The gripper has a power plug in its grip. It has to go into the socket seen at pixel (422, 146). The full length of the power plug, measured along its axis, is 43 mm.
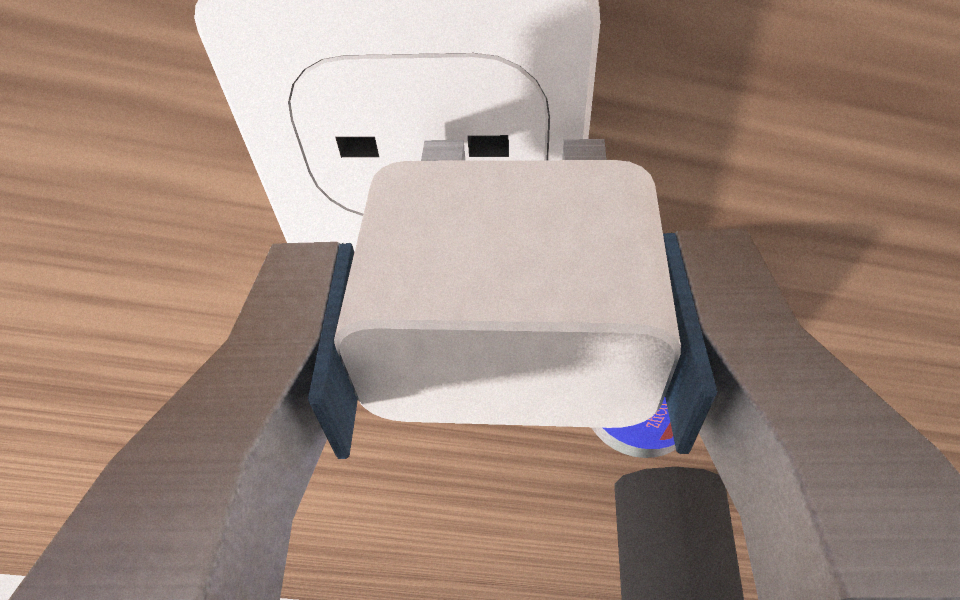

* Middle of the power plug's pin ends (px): x=513, y=147
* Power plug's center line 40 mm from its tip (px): x=505, y=359
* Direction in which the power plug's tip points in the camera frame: [0.06, -0.80, 0.60]
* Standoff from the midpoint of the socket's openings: 2.3 mm
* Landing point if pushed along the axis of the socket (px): x=513, y=138
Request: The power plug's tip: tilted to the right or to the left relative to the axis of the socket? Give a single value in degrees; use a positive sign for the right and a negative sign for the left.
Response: 0
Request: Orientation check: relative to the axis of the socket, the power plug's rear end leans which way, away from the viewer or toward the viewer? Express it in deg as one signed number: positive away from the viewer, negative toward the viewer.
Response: 0
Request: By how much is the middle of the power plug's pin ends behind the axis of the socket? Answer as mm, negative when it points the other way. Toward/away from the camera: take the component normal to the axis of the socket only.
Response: -3.8
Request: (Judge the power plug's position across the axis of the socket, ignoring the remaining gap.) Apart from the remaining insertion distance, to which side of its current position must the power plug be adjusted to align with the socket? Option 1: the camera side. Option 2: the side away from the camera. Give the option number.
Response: 2
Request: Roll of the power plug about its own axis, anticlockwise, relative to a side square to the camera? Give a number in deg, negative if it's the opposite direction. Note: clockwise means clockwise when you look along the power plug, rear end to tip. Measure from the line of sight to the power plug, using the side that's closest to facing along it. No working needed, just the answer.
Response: +2
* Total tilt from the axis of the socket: 0°
